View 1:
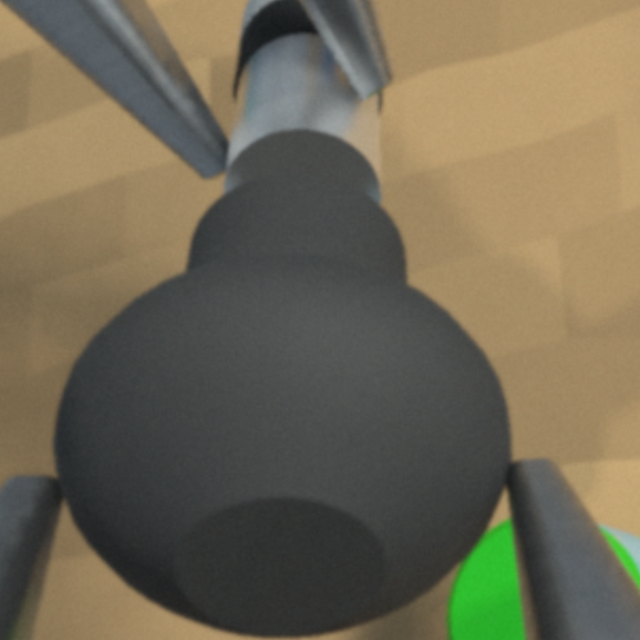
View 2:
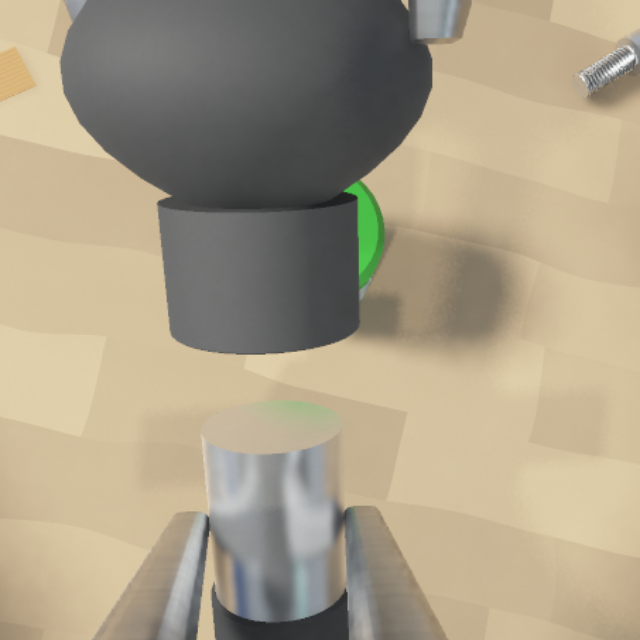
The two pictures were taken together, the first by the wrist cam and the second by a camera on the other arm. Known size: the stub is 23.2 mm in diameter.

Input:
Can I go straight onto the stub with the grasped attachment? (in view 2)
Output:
Yes. It's lined up and straight, so push it straight on.
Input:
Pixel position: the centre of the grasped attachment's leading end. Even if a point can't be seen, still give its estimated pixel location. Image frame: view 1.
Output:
(298, 262)
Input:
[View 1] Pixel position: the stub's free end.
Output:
(302, 196)
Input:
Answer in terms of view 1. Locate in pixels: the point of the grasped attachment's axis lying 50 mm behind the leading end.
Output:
(283, 541)
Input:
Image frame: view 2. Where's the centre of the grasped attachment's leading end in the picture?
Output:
(266, 327)
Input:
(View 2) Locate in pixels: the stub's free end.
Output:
(272, 425)
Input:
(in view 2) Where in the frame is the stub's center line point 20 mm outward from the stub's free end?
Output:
(265, 306)
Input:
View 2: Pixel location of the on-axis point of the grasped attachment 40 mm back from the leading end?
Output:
(250, 51)
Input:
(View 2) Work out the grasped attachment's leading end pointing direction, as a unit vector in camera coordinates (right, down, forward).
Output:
[0.01, 0.93, 0.36]
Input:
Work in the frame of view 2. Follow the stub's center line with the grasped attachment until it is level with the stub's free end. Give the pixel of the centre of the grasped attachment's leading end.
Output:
(272, 425)
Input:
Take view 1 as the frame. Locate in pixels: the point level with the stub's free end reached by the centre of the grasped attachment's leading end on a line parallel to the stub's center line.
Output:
(302, 195)
